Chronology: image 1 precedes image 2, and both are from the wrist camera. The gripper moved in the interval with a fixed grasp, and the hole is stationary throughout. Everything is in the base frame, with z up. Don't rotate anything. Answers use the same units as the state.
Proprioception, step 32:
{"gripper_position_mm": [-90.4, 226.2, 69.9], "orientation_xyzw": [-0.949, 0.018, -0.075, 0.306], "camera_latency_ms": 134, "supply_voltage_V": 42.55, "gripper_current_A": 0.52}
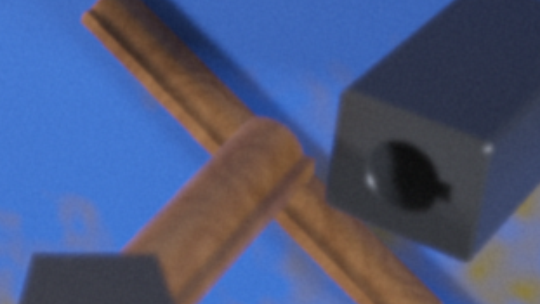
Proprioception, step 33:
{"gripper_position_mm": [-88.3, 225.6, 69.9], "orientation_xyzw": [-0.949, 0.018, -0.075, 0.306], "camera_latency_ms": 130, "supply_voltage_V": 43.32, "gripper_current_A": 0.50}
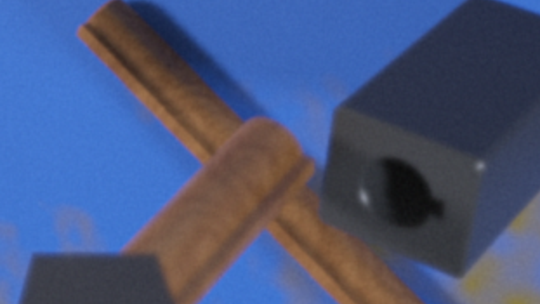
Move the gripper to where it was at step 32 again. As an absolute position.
[-90.4, 226.2, 69.9]
